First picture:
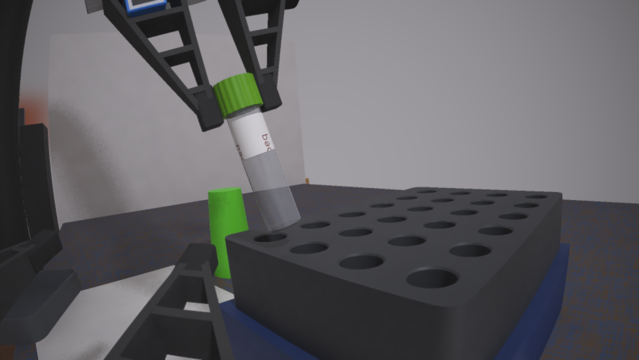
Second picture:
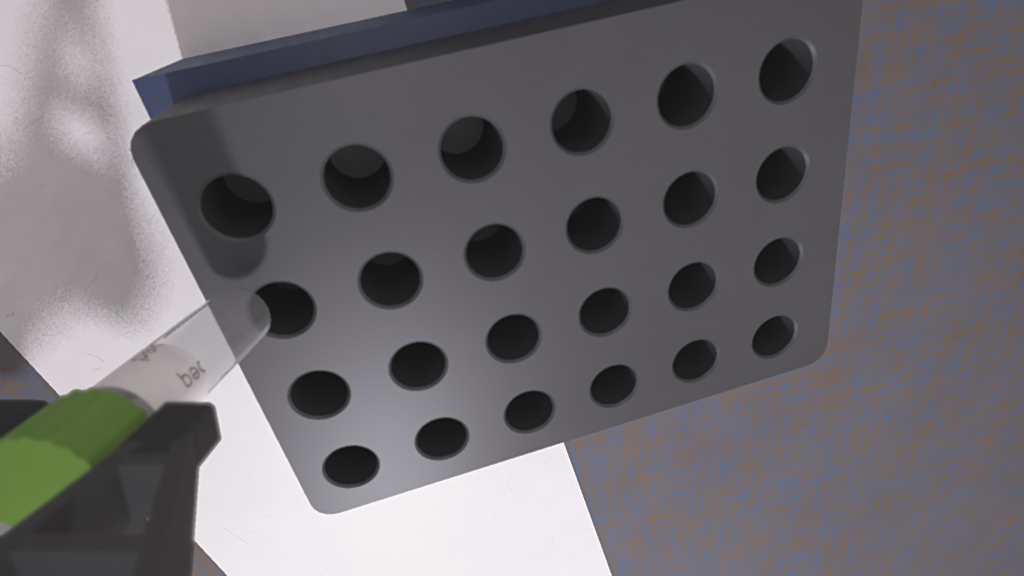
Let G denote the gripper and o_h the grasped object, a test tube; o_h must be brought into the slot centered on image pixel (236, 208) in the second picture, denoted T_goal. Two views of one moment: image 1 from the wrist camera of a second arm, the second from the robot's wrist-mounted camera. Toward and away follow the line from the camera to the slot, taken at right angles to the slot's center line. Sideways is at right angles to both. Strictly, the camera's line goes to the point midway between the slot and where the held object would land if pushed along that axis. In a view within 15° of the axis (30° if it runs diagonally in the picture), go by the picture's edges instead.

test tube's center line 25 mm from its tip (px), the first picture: (264, 172)
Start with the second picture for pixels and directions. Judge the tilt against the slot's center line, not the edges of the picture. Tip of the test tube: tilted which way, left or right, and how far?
15° to the right
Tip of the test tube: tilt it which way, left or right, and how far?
15° to the left
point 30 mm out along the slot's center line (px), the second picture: (211, 255)
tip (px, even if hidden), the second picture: (241, 314)
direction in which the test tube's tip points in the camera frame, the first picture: [0.34, 0.93, 0.12]
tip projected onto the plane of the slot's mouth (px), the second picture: (248, 295)
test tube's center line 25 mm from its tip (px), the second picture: (190, 359)
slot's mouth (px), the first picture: (270, 237)
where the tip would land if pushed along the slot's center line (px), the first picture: (287, 248)
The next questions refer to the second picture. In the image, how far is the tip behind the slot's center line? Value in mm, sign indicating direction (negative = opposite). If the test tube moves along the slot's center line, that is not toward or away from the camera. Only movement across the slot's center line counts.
22
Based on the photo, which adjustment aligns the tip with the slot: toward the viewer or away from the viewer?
toward
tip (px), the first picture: (285, 225)
